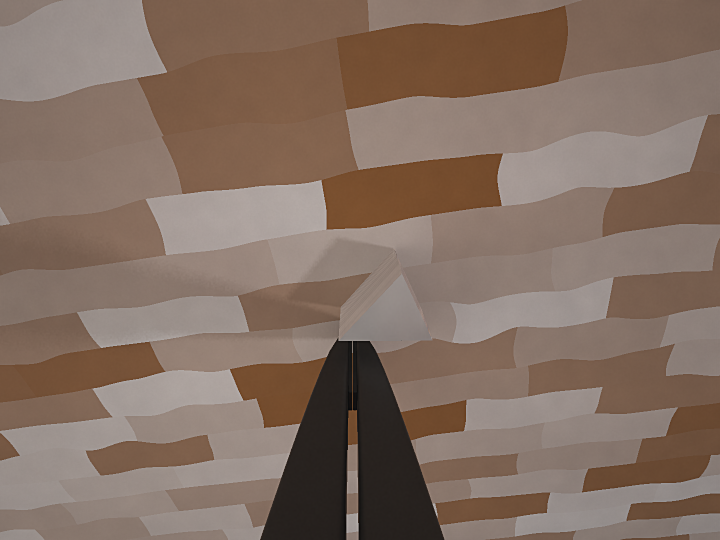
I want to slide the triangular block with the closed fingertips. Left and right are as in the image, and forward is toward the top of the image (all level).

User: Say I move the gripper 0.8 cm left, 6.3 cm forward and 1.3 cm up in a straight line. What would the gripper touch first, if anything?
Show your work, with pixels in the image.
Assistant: Path of the gripper's tip: (352, 342) to (333, 244)
Height above the table: 1.0 cm to 2.3 cm
After 0.7 cm, a finger hits the triangular block at (358, 340).
Answer: The triangular block
